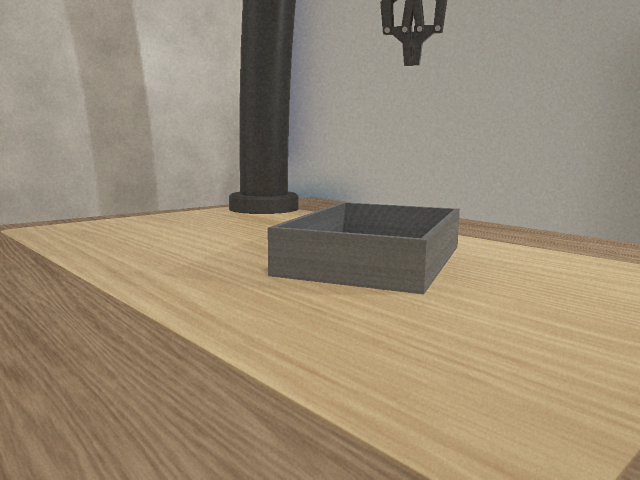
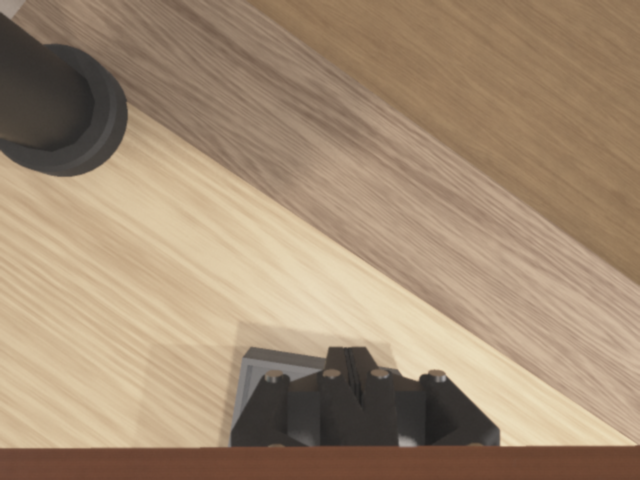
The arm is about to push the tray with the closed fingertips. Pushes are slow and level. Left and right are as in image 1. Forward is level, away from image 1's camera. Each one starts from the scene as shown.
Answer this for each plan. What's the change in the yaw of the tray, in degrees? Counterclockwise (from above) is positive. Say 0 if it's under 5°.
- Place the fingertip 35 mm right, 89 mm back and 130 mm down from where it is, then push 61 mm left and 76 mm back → -11
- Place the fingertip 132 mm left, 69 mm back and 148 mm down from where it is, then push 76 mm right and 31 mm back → 19
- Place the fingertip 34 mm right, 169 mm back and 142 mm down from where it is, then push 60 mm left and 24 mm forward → -19
